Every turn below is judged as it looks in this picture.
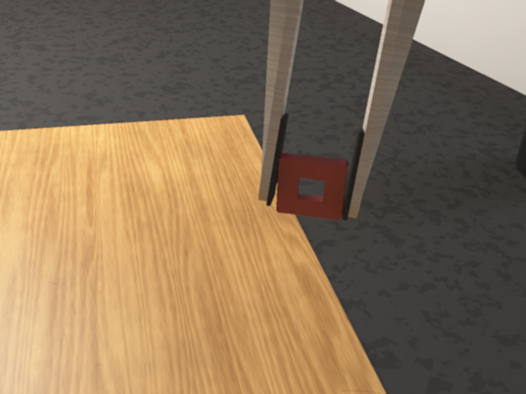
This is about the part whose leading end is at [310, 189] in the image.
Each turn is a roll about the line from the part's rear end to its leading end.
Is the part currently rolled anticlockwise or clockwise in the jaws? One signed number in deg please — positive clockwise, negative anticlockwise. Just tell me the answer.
-4
